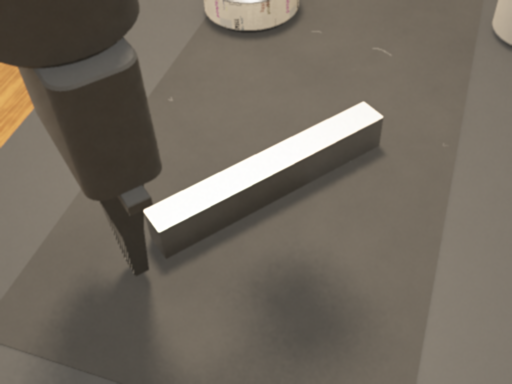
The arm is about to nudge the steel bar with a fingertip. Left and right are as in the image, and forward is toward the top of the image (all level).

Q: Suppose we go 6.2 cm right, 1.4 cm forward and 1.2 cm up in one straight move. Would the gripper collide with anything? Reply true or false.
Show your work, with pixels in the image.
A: Path of the gripper's tip: (137, 265) to (242, 230)
Height above the table: 0.6 cm to 1.8 cm
After 1.3 cm, a finger hits the steel bar at (152, 222).
Answer: true
